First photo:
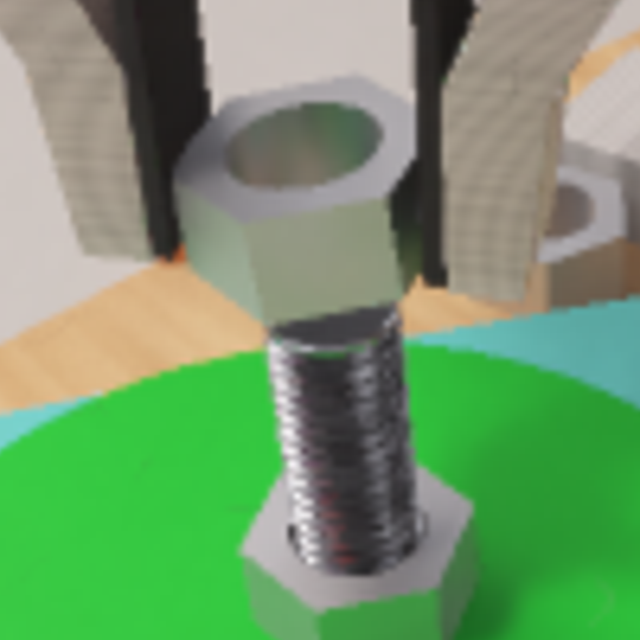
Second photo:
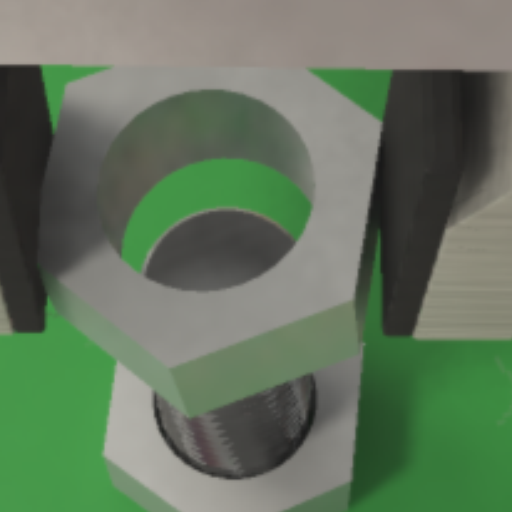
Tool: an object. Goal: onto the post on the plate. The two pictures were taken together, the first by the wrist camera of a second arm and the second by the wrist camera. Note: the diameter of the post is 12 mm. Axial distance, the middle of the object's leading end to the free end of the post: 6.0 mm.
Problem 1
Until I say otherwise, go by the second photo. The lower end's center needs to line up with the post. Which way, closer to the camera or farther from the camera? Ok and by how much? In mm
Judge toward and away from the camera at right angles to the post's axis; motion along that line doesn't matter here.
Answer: 0 mm
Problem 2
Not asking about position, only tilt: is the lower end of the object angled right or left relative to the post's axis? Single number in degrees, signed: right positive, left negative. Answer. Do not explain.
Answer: 4
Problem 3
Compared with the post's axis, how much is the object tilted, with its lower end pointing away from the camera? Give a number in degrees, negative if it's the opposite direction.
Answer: -1
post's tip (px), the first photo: x=329, y=306
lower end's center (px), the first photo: x=323, y=247
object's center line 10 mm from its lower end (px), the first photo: x=302, y=147
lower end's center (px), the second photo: x=222, y=251
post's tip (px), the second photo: x=225, y=286
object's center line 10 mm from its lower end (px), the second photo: x=205, y=189
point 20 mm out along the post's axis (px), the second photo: x=215, y=169
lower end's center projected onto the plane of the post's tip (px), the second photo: x=225, y=282
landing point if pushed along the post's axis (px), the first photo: x=330, y=304
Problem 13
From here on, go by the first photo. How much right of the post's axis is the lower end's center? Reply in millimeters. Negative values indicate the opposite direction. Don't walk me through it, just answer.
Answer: 0
